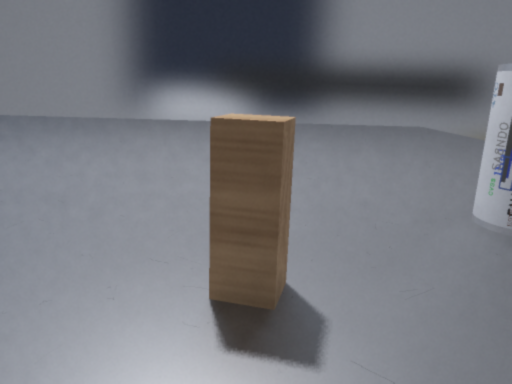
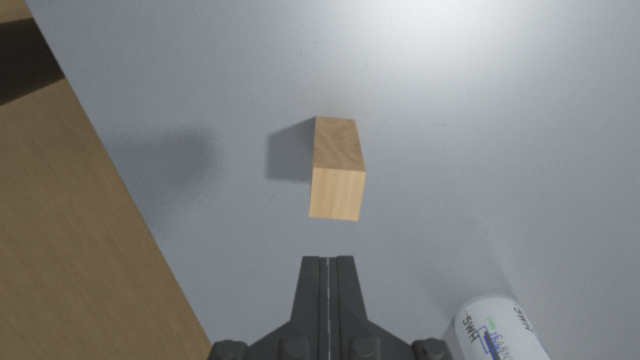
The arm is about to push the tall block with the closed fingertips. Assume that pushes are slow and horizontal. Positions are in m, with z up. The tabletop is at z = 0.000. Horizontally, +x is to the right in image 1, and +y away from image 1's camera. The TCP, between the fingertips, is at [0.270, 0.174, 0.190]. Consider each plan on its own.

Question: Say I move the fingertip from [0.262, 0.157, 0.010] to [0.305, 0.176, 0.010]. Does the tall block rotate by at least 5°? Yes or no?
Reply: Yes

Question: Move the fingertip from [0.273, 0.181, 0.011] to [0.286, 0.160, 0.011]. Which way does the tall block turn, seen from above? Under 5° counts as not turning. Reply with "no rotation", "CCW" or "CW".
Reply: CCW

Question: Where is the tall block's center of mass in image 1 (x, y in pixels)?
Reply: [252, 208]
